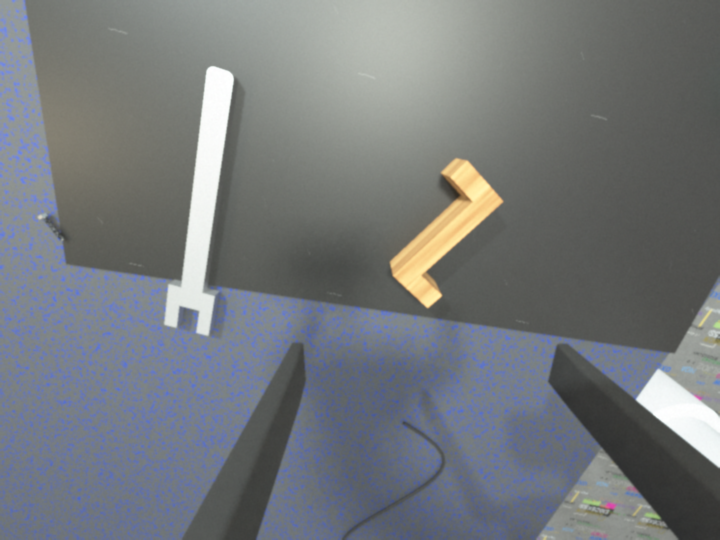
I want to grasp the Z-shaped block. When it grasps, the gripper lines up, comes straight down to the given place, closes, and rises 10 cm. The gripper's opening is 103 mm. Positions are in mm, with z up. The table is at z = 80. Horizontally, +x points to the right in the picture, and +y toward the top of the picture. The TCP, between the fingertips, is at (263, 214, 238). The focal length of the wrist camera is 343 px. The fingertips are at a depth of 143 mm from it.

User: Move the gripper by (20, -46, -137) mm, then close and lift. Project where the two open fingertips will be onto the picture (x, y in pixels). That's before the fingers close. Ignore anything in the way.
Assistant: (357, 309) and (480, 310)

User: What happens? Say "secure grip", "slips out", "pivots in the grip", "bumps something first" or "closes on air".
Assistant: slips out
